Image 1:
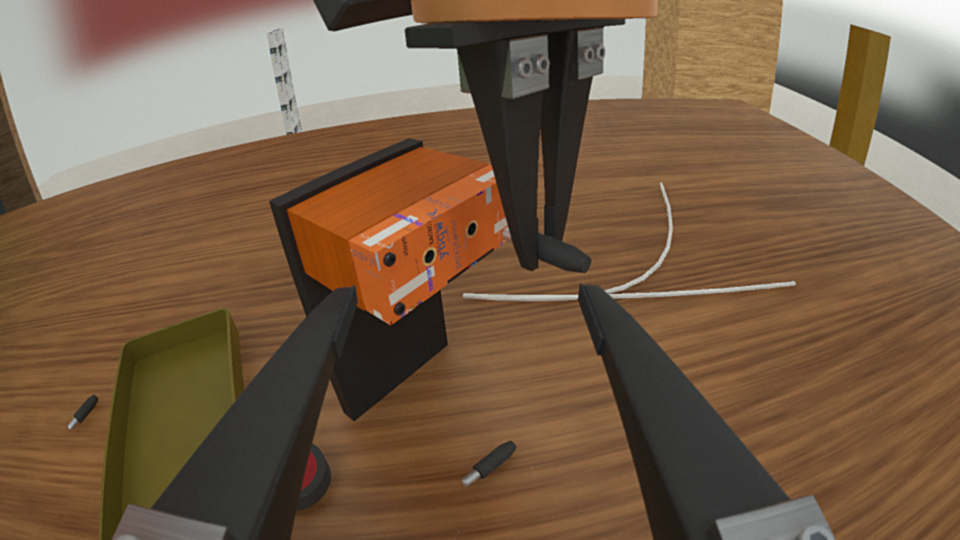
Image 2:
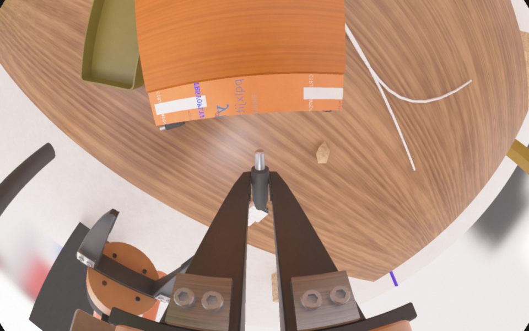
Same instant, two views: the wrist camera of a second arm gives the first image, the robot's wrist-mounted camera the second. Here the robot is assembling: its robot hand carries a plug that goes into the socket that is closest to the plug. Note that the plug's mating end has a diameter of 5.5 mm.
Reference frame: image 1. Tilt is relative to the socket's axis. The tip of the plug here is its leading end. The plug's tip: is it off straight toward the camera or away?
Away, by 4°.

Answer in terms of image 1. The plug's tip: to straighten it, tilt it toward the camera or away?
Toward, by 4°.

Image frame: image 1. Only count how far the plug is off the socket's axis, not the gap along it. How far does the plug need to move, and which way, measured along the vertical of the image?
3.3 mm toward the bottom

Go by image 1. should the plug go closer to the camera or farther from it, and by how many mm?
farther from the camera, 8.4 mm

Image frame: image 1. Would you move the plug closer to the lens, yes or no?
No
